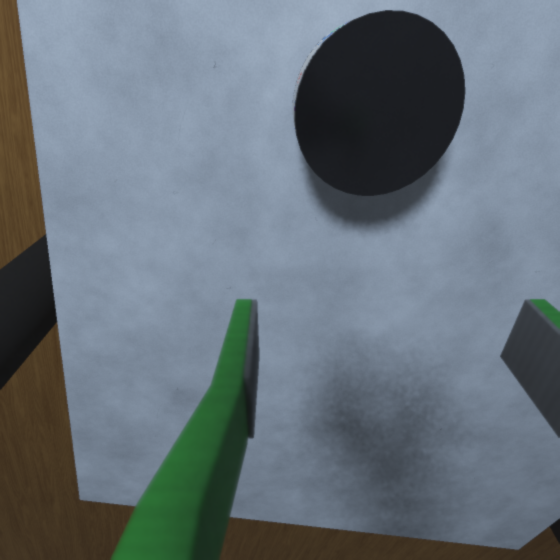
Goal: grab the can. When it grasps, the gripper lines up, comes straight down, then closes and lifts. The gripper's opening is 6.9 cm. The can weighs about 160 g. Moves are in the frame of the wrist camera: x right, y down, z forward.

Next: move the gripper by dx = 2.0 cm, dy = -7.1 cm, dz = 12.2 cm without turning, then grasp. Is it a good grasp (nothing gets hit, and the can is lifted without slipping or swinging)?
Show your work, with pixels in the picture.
Open fingertips: (303, 185) and (416, 185)
Their height above the table: 1.6 cm
Way in: clear.
The fingers overlap it by 1.9 cm from their tips.
They only catch its edge, so the first finger pushes it aside.
Answer: No
